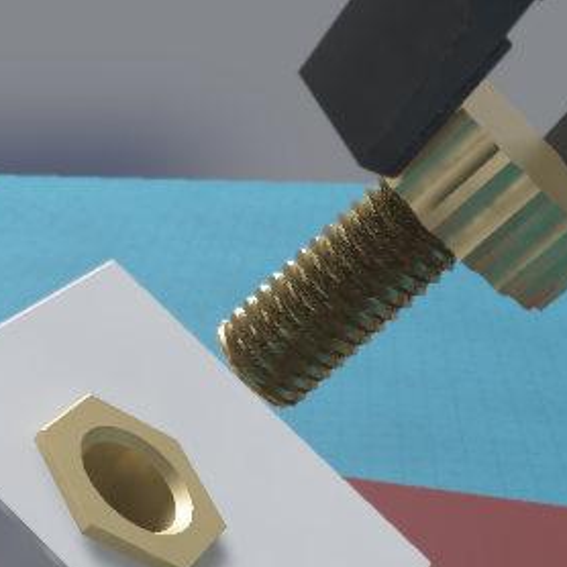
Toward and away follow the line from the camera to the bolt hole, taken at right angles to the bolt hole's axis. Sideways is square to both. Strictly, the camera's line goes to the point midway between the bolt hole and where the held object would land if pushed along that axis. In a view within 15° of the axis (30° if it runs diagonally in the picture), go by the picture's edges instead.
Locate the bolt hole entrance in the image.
(137, 478)
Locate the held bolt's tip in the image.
(255, 367)
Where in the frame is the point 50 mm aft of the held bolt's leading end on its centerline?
(469, 174)
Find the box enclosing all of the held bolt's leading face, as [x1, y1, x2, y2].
[217, 327, 292, 408]
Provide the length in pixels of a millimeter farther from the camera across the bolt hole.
3.0
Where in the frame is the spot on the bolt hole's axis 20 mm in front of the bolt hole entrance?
(204, 405)
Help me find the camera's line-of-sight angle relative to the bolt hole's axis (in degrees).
58°
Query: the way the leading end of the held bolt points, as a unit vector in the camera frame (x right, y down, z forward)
[-0.67, 0.64, 0.36]
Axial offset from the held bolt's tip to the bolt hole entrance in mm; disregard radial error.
27.5 mm
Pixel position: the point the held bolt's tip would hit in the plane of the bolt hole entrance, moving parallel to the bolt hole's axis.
(162, 466)
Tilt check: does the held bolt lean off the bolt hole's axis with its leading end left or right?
Left
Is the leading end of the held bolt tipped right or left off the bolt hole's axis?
Left
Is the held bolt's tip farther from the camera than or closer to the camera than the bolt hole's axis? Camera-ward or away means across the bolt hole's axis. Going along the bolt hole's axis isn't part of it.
Farther
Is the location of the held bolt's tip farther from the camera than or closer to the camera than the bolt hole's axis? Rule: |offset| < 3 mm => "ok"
Farther
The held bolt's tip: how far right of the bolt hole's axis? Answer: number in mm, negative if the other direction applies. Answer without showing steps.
1.8
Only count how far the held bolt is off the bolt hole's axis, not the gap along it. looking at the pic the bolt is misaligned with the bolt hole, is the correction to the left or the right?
to the left
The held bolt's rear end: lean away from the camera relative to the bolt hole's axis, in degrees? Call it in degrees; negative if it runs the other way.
4
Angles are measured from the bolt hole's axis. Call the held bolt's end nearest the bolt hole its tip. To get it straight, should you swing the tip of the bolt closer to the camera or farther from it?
farther
